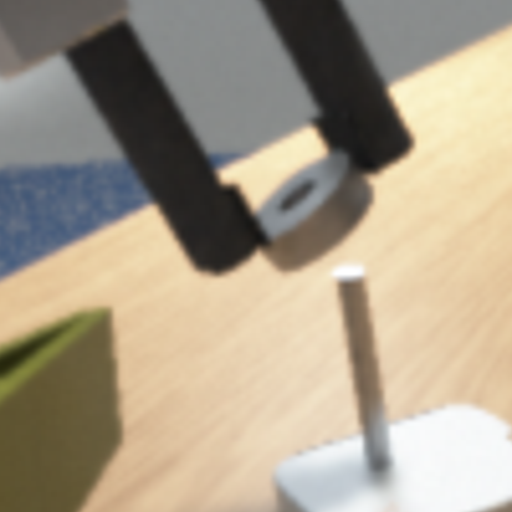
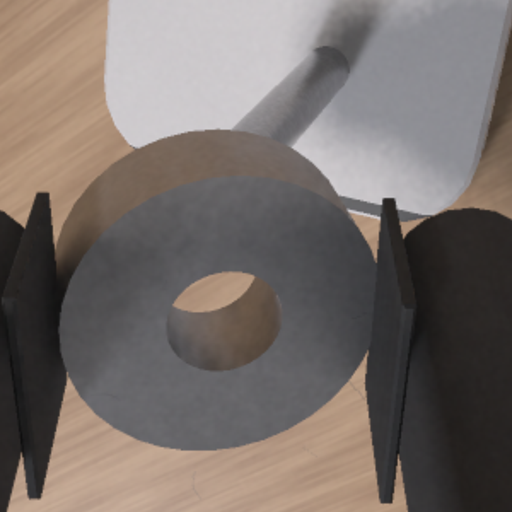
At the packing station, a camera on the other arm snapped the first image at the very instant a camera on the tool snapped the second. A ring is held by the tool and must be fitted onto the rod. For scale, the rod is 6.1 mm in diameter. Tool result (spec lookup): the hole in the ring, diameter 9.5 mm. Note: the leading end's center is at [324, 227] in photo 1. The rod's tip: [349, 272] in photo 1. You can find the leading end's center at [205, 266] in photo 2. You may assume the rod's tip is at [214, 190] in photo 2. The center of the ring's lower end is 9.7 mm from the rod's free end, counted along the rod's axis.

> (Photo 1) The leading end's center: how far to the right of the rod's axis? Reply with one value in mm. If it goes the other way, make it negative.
-4

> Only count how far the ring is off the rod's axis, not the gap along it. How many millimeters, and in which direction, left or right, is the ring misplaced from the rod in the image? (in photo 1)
4 mm, left

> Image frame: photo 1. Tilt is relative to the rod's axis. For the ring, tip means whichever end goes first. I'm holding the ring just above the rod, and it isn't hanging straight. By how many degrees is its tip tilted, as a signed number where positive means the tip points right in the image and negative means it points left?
29°

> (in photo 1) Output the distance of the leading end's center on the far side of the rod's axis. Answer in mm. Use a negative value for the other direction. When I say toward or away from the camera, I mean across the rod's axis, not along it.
+2

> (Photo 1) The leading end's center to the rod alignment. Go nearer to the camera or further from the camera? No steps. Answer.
nearer

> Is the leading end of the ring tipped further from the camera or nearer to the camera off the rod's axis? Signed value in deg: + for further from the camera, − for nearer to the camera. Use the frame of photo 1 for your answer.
+10

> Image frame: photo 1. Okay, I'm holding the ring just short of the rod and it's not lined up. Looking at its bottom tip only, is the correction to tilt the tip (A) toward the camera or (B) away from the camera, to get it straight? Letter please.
A
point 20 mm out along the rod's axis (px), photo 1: [334, 177]
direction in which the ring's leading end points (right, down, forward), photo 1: [0.58, 0.69, 0.43]
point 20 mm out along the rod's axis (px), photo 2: [129, 281]
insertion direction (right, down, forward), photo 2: [0.29, -0.39, 0.87]
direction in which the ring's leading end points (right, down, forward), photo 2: [-0.22, -0.48, 0.85]
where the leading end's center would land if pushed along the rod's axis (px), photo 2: [240, 223]
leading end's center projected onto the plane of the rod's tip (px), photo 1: [331, 273]
